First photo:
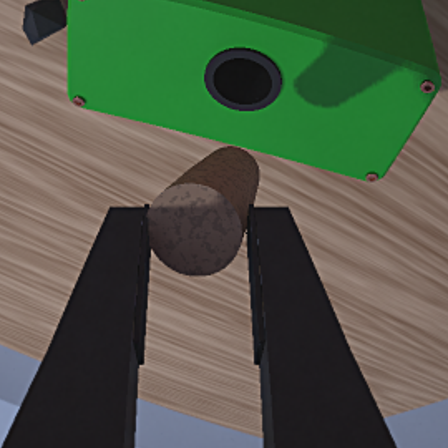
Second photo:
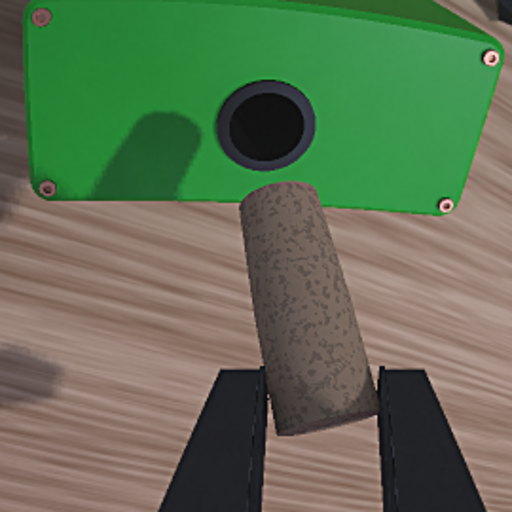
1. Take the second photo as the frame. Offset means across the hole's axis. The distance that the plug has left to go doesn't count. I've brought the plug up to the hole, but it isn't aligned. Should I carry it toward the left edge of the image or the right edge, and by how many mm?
The right edge, 1.9 mm
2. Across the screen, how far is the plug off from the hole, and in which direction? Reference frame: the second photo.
1.9 mm to the left
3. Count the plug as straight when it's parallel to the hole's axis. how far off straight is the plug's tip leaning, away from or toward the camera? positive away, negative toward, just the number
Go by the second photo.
-33°
